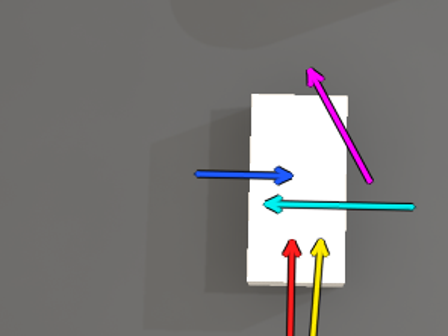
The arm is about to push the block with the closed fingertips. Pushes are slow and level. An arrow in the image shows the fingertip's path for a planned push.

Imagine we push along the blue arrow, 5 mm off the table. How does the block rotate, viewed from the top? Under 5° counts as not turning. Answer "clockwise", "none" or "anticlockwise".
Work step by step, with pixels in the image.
The push goes from (197, 173) to (289, 175).
In the image, it goes mostly right.
The center of mass is at (297, 191).
The push's line passes above the center of mass.
Pushing right, above the center of mass, turns it clockwise.
Answer: clockwise
